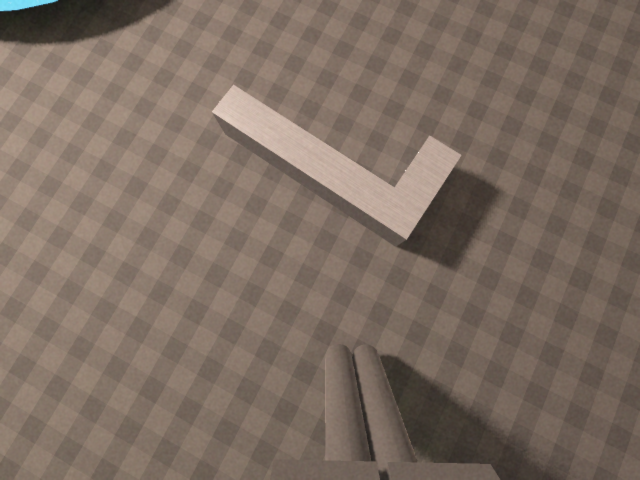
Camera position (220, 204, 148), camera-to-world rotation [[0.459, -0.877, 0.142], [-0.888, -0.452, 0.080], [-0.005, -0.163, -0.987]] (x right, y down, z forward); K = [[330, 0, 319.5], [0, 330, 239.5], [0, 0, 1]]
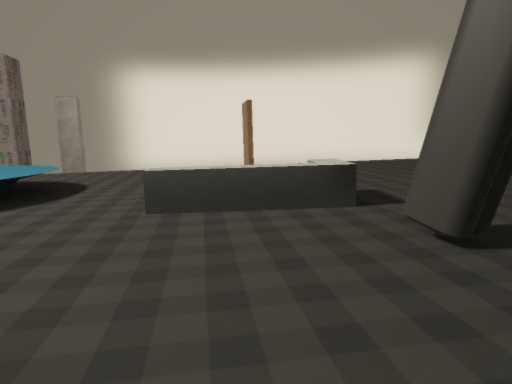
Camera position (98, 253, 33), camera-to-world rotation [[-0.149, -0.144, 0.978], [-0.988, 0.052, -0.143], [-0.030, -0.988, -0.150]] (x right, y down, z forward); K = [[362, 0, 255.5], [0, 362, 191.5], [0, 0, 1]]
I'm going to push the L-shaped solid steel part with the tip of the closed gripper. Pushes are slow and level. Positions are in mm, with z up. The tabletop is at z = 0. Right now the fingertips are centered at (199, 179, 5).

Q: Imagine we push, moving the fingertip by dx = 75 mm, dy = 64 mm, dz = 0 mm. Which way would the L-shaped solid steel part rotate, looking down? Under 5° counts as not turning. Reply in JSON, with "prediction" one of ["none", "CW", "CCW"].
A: {"prediction": "CW"}
